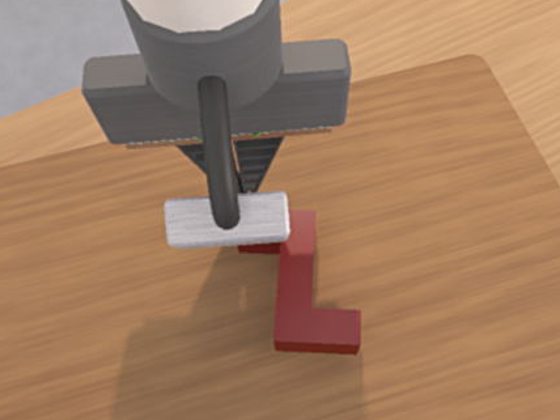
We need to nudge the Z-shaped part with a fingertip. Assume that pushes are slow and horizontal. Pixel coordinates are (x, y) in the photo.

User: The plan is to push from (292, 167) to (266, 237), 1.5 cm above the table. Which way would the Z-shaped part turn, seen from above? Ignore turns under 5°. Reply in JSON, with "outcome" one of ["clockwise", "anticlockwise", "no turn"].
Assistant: {"outcome": "anticlockwise"}
